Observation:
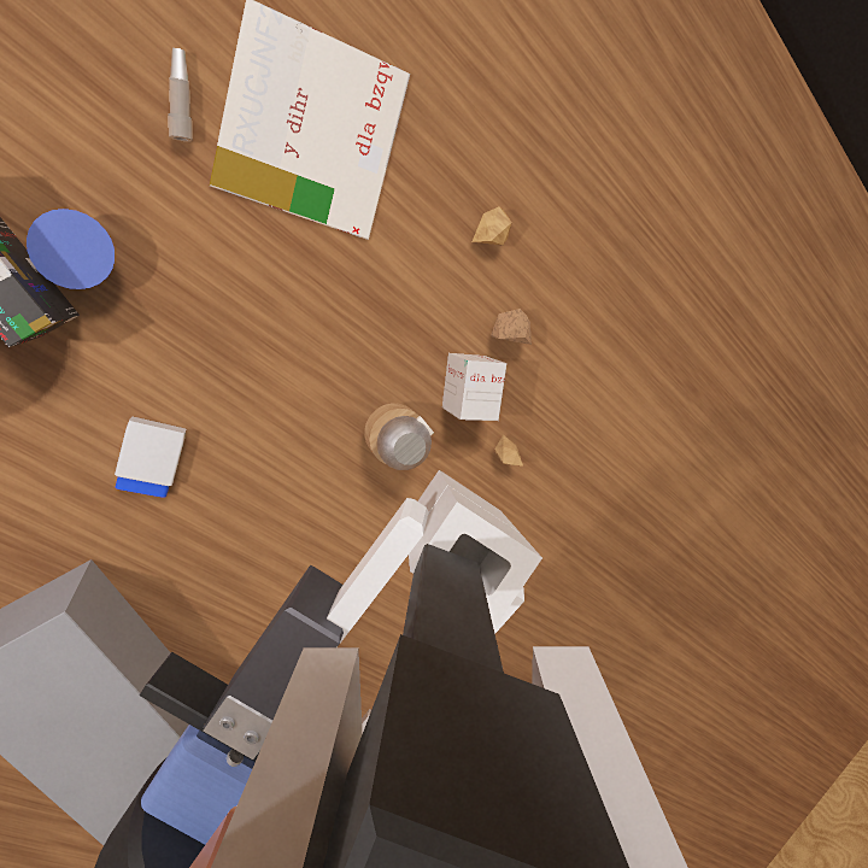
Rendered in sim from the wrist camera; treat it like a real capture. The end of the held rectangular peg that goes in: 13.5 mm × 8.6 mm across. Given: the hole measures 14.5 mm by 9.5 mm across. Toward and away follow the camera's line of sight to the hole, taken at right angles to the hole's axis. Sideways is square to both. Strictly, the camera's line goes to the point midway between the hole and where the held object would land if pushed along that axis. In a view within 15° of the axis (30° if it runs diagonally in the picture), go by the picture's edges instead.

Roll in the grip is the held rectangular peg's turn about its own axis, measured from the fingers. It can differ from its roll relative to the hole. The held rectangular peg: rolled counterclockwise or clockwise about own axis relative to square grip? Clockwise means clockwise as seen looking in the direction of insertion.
Clockwise

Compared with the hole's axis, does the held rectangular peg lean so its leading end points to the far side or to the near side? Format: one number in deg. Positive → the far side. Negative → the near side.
+3

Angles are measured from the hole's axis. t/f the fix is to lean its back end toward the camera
false

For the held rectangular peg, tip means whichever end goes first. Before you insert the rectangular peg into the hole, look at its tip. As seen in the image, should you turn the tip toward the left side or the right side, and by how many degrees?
The left side, 4 degrees

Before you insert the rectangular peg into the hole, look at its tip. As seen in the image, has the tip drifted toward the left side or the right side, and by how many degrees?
The right side, 4 degrees

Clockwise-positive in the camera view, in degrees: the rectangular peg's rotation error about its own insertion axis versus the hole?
-13°
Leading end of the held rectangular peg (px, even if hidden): [446, 569]
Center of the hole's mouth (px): [476, 564]
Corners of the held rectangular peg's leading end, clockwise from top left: [426, 544], [477, 564], [465, 594], [414, 575]
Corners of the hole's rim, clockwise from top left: [462, 531], [513, 564], [490, 597], [439, 565]
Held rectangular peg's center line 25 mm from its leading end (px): [447, 609]
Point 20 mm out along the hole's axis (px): [491, 595]
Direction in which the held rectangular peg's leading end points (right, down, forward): [0.02, -0.05, 1.00]
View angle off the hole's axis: 19°
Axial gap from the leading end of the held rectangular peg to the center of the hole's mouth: 2.1 mm
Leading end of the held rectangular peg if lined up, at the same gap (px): [478, 567]
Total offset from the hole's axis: 7.3 mm
